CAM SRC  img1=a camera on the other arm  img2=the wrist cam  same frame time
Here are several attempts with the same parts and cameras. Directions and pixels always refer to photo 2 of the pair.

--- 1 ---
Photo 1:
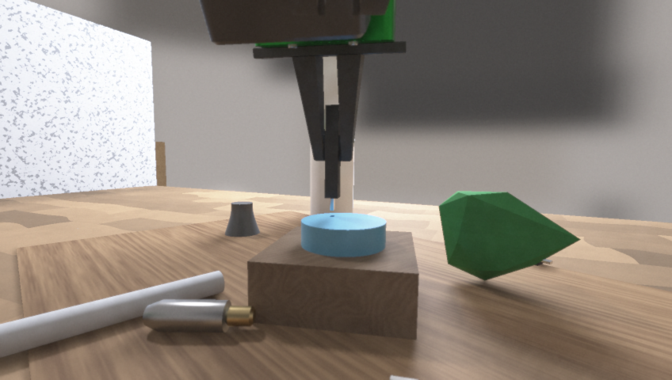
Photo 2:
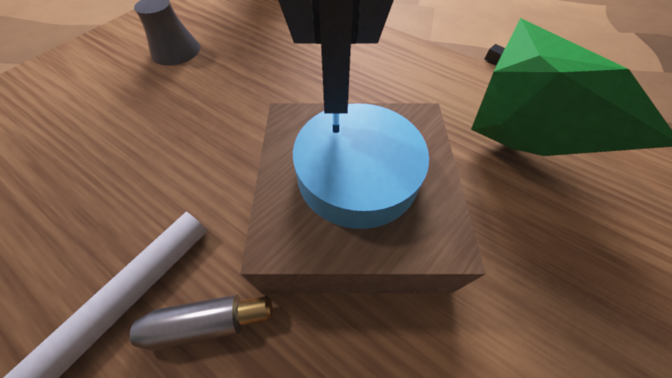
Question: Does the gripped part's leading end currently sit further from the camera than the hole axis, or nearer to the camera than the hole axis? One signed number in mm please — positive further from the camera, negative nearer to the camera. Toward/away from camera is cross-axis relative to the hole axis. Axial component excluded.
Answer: 0
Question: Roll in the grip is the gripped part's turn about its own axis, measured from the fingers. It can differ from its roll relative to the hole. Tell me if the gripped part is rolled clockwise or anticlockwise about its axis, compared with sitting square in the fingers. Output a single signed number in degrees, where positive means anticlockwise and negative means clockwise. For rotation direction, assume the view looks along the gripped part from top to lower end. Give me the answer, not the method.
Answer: 0
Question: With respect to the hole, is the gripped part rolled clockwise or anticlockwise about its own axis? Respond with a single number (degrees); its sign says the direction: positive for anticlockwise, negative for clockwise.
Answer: 0
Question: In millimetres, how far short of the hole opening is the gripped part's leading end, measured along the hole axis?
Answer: 4 mm

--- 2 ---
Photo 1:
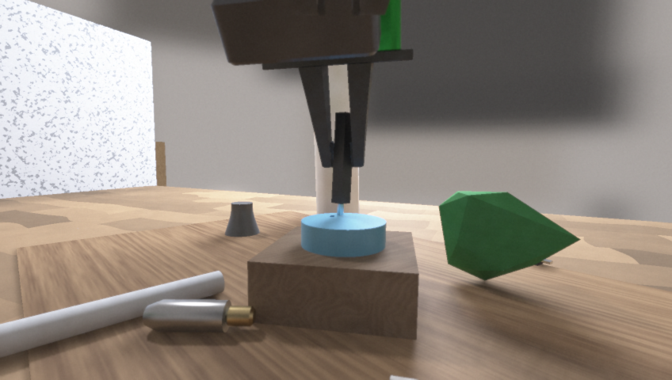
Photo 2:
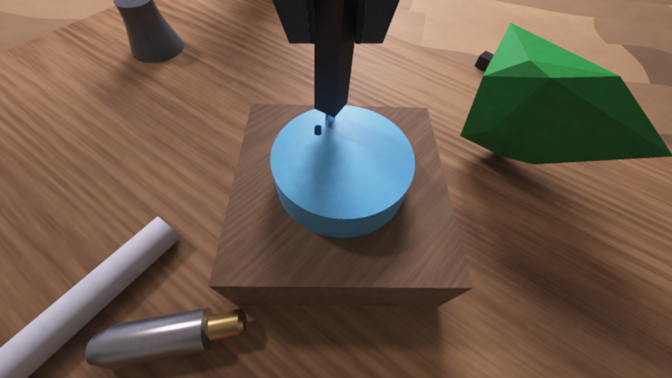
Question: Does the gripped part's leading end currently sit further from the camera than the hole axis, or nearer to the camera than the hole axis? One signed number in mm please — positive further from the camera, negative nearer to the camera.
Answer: 4
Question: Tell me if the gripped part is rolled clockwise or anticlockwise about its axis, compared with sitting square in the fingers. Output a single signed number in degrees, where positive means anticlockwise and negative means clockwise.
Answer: -30
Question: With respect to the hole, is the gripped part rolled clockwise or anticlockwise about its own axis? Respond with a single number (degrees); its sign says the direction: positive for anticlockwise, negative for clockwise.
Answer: -30
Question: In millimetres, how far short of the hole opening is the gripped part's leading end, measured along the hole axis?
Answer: 0 mm

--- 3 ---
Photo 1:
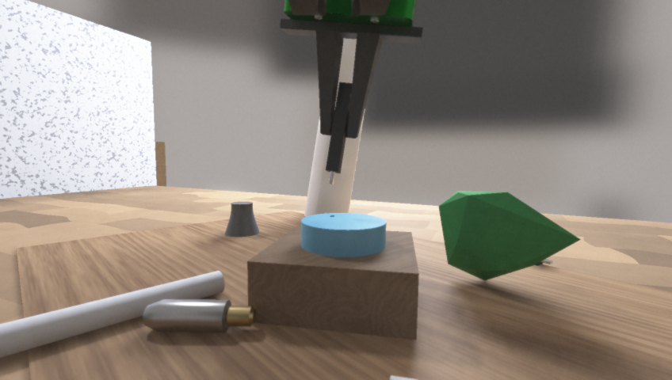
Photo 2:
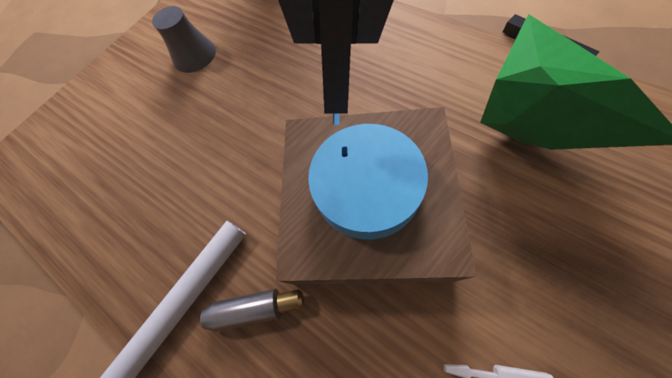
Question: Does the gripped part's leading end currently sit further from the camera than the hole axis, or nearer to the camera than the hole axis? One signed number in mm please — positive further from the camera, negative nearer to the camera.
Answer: 3
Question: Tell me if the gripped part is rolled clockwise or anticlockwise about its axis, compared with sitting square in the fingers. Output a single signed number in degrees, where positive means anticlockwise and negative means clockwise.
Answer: 0
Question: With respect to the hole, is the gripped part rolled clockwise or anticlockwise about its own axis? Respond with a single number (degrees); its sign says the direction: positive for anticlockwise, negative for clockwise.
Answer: 0
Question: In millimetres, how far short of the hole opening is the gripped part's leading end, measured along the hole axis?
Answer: 22 mm
